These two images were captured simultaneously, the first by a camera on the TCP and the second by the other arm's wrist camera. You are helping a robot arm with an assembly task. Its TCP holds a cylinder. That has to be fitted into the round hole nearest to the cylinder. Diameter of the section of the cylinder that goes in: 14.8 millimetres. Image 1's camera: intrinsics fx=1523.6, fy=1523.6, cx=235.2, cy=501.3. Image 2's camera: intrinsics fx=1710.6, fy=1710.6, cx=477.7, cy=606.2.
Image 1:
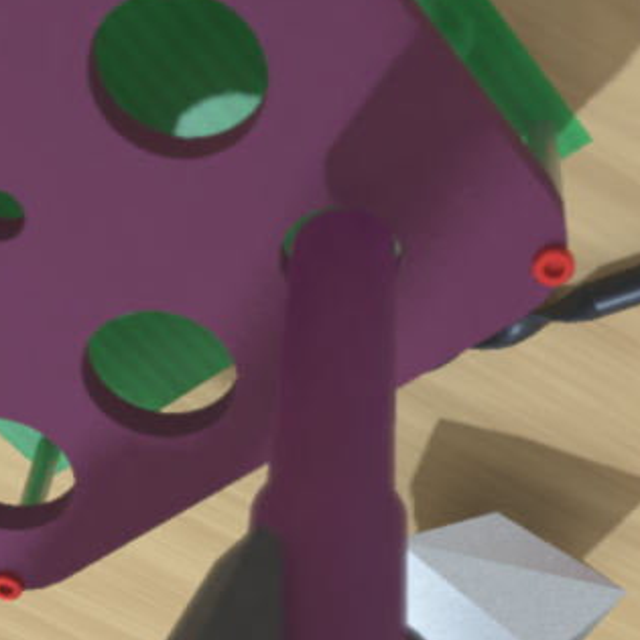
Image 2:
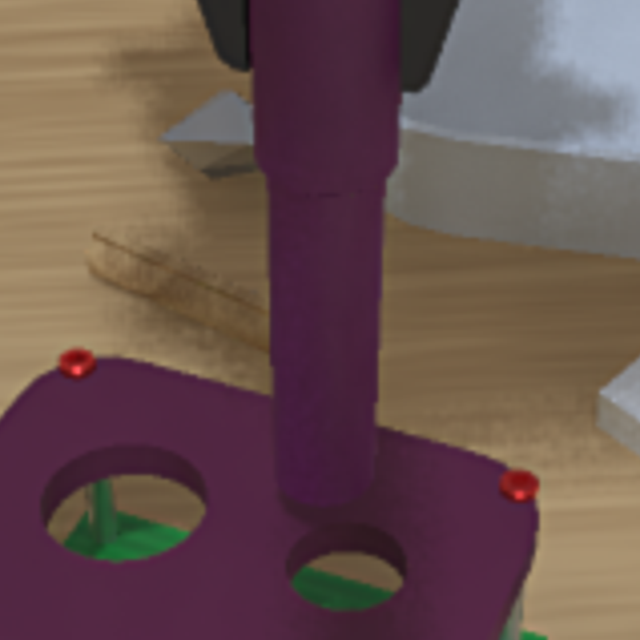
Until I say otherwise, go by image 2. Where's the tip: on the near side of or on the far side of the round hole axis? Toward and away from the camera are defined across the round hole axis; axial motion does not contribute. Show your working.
Image 2: tip at [323, 470], round hole at [346, 565]
Image 1: tip at [344, 254], round hole at [339, 260]
Let g be the gap along the axis, d the offset away from image 2's camera, and s the offset to the right in image 2
s ≈ -3.0 mm
In image 2 it looks 13.9 mm out along the axis: 0.68 g + 0.73 d + 0.01 s = 13.9
In image 1 it looks -0.9 mm out along the axis: 0.54 g - 0.77 d + 0.34 s = -0.9
Solving: g = 11.8 mm, d = 8.1 mm
So: Far side

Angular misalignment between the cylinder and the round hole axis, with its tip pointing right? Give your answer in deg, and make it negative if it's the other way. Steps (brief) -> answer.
Tip at [323, 470]
50 mm back along its center line: [326, 179]
If it were straight, that would be at [315, 177]
The difference has a component of 11.1 px right
At about 8.11 px/mm, that's 11.1 / 8.11 = 1.4 mm
Its tail end leans asin(1.4 / 50) = 2° that way, so its tip points left
So: -2
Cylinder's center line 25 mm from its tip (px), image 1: [337, 364]
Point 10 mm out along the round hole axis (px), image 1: [335, 298]
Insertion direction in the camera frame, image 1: [0.11, -0.66, 0.74]
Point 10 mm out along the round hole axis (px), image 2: [346, 517]
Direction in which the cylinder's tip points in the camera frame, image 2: [-0.07, 0.66, 0.75]
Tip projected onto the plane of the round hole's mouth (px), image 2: [325, 526]
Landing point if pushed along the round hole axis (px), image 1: [348, 210]

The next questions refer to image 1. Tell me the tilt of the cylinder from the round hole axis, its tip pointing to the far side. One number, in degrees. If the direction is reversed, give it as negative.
-1

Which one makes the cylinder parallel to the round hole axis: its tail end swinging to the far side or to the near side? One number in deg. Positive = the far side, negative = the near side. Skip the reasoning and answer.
-1

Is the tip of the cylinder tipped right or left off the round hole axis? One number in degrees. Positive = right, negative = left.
-1
